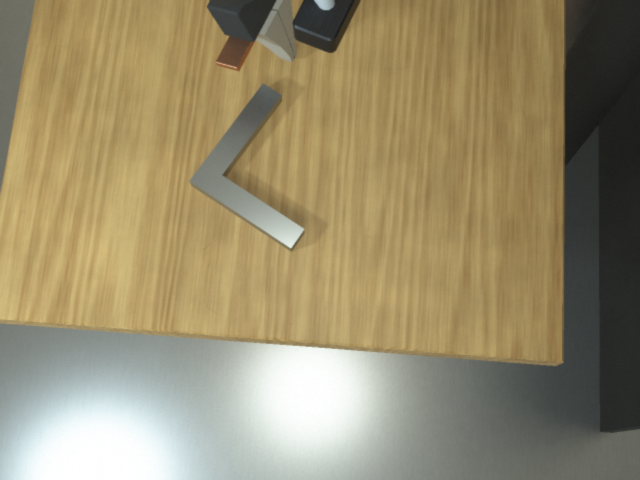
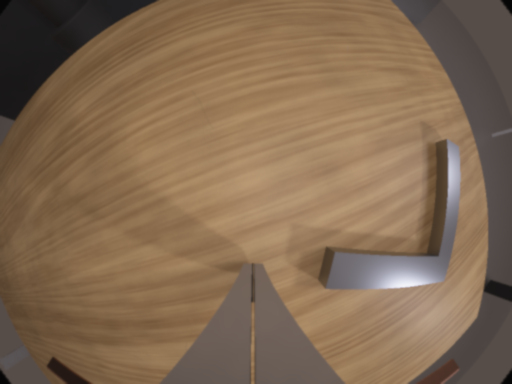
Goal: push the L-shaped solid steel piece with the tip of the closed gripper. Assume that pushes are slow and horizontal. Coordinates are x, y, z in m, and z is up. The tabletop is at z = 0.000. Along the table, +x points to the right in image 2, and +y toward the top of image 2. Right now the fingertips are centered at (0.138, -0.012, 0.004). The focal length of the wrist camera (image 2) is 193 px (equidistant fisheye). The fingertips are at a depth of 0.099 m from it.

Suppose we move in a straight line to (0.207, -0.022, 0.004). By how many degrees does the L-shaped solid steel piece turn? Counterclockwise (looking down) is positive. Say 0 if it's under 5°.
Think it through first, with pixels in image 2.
The push goes from (253, 271) to (364, 277).
In image 2, it goes mostly right.
The center of mass is at (425, 235).
The push's line passes below the center of mass.
Pushing right, below the center of mass, turns it counterclockwise.
Answer: 9
